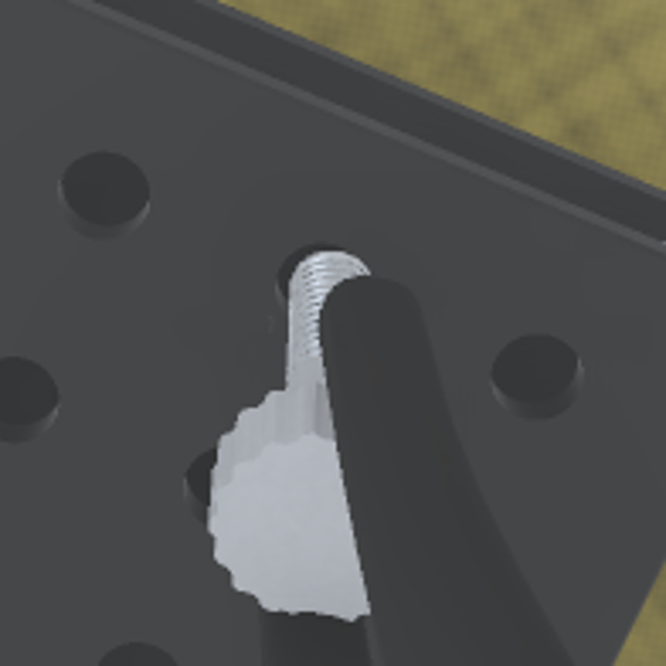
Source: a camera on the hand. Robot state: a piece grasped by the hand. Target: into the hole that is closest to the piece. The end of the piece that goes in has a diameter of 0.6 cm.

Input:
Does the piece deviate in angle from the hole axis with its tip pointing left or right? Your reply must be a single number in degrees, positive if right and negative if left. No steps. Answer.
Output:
2

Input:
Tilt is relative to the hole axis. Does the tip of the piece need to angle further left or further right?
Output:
Further left

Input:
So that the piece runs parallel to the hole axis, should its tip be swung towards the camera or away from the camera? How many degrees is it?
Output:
away, 12 degrees

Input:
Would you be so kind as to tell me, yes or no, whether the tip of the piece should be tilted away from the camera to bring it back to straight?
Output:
Yes

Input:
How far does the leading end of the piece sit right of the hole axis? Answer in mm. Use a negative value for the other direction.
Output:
1

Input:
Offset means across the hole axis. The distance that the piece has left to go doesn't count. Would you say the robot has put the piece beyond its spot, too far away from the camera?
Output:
No

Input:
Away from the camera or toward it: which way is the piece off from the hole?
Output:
toward

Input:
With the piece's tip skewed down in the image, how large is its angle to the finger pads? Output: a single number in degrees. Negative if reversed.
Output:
-13

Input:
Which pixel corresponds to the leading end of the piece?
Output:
(332, 283)

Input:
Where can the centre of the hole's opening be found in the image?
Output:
(321, 287)

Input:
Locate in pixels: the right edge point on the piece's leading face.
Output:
(372, 283)

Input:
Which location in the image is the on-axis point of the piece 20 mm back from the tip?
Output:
(328, 475)

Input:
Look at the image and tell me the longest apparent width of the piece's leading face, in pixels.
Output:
81 px

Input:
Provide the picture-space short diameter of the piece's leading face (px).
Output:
68 px

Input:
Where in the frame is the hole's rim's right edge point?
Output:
(367, 285)

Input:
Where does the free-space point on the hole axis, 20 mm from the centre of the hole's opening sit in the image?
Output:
(326, 410)

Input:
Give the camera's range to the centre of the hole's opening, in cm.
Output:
16.3 cm

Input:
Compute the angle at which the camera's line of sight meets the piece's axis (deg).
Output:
35 degrees

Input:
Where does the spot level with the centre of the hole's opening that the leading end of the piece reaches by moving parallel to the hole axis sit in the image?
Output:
(330, 243)

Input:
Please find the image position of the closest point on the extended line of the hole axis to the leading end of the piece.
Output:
(323, 329)

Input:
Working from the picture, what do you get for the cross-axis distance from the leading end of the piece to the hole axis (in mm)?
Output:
3 mm
